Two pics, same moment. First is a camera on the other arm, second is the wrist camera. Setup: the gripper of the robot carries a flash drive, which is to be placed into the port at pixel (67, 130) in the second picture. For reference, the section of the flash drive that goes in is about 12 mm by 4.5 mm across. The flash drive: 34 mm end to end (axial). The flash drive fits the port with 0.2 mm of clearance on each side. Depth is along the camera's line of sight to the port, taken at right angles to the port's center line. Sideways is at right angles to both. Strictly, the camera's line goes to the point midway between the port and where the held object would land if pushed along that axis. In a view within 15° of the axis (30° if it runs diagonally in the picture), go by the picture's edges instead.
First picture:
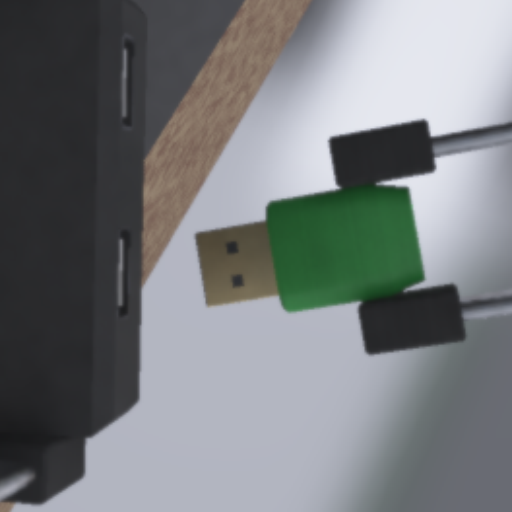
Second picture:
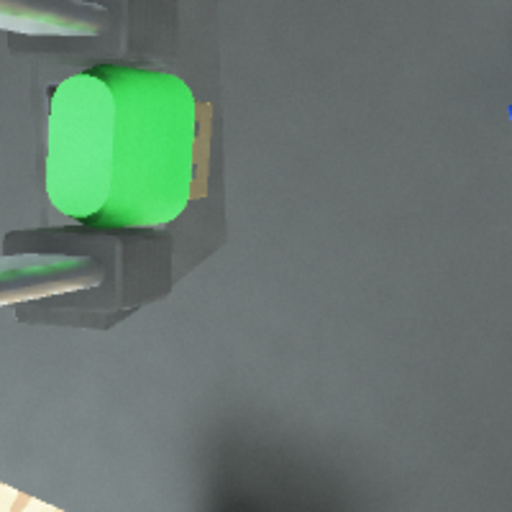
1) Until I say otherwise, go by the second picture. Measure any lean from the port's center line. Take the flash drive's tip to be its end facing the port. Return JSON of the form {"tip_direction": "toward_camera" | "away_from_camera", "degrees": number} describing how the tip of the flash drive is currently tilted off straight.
{"tip_direction": "away_from_camera", "degrees": 5}
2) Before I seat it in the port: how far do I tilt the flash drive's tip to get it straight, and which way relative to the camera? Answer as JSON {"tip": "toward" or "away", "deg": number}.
{"tip": "toward", "deg": 5}
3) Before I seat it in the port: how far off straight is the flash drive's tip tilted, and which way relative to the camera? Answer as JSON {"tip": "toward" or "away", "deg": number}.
{"tip": "away", "deg": 5}
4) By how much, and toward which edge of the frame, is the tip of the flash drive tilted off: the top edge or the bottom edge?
10° toward the bottom edge
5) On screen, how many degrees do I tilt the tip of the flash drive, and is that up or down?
10°, up
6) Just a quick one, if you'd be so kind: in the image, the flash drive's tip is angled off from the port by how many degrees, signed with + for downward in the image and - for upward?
+10°
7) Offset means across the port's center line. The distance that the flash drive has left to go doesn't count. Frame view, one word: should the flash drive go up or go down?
up
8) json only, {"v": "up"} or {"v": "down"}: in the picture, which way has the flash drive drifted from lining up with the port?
{"v": "down"}
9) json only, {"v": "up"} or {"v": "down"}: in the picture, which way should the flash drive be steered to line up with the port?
{"v": "up"}
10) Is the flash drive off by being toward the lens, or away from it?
Toward the lens, 18.4 mm.
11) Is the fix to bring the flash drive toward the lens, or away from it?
Away from the lens, 18.4 mm.
